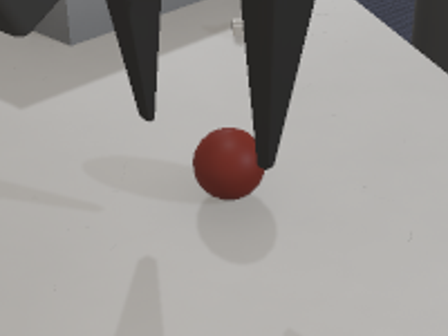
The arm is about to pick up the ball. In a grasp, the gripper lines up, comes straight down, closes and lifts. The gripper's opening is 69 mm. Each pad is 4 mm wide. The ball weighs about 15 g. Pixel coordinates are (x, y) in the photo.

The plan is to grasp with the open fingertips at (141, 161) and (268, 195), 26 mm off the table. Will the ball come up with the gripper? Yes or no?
No
